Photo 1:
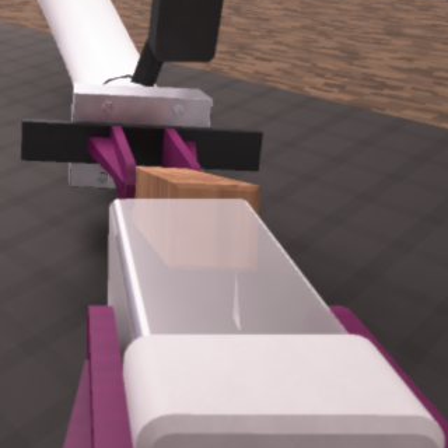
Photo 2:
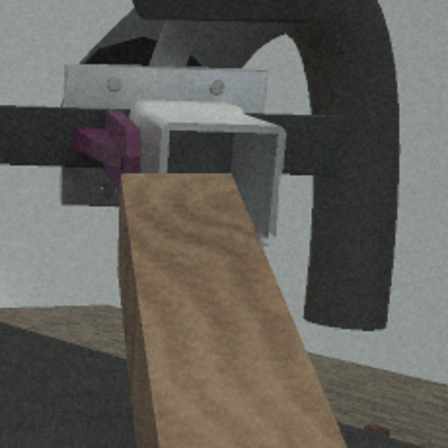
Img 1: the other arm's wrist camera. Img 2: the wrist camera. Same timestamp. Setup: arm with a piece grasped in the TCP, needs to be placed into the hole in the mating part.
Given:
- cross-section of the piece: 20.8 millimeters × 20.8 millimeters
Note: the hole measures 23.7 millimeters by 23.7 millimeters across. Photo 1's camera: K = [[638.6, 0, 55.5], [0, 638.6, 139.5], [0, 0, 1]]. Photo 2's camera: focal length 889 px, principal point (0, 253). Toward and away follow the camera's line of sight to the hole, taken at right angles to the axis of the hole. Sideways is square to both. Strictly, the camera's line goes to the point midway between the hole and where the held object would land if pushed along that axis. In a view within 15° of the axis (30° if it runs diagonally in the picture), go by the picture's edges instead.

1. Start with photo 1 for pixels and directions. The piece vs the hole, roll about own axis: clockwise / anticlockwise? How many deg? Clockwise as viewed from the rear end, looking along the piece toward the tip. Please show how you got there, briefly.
Across its tip, its midline runs from (214, 266) to (217, 189)
Matched to the hole, that would run from (215, 266) to (215, 189)
So it's rolled about 3° anticlockwise
Answer: Anticlockwise, 3 degrees
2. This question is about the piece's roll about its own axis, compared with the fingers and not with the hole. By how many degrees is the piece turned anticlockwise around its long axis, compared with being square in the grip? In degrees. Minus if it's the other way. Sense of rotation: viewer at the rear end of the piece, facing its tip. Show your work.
Across its tip, its midline runs from (214, 266) to (217, 189)
Square in the fingers, that would run from (213, 266) to (217, 189)
So it's rolled about 0°
Answer: 0
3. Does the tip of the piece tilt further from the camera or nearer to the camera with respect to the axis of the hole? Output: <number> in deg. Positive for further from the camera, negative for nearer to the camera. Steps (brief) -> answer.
Tip at (215, 227)
50 mm back along its center line: (179, 206)
If it were straight, that would be at (179, 165)
The difference has a component of 35.4 px further from the camera
At about 2.97 px/mm, that's 35.4 / 2.97 = 11.9 mm
Its rear end leans asin(11.9 / 50) = 14° that way, so its tip points nearer to the camera
Answer: -14
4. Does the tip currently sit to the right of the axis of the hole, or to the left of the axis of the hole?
Right
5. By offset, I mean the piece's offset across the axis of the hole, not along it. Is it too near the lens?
No
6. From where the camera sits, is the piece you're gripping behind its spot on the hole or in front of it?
Behind
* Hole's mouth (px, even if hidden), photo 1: (176, 263)
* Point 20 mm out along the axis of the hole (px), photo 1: (162, 224)
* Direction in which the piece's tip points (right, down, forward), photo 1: [-0.02, 0.00, -1.00]
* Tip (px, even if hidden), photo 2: (171, 220)
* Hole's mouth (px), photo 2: (219, 185)
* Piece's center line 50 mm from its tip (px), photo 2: (207, 368)
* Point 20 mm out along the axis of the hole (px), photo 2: (237, 199)
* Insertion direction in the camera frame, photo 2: [0.06, -0.22, 0.97]
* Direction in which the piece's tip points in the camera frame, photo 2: [0.06, -0.47, 0.88]
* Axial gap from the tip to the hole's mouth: 26.1 mm
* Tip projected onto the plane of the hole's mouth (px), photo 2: (156, 198)
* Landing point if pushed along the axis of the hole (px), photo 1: (245, 279)
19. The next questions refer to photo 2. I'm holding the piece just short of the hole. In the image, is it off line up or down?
down
